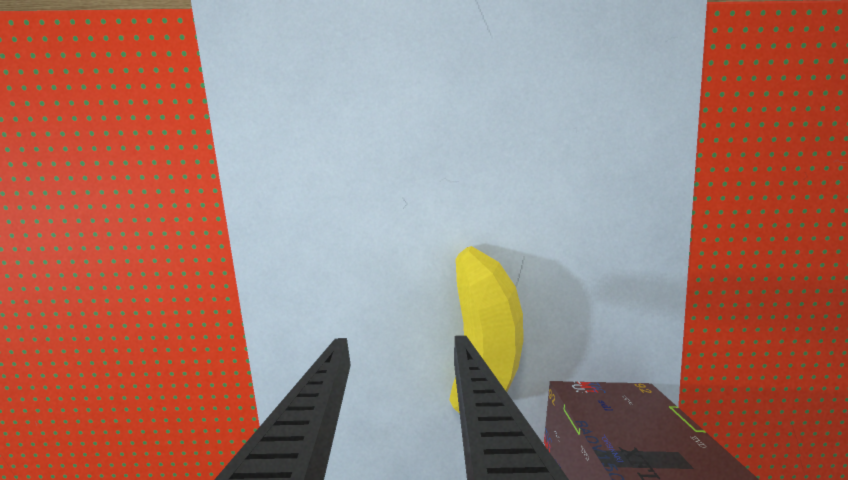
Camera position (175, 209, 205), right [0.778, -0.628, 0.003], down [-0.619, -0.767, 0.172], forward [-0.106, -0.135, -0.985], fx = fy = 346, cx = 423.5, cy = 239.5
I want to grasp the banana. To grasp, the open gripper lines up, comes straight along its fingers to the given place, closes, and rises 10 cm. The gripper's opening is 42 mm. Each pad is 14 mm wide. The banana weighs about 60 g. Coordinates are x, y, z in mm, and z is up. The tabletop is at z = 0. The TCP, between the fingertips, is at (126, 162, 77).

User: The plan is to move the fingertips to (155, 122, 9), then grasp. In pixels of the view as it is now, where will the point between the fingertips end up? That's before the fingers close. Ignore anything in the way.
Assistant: (489, 315)

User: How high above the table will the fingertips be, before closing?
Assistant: 9 mm

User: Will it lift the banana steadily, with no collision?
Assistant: Yes.

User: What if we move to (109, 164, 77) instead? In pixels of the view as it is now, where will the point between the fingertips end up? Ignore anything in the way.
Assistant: (366, 373)

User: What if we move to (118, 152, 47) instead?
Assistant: (406, 346)
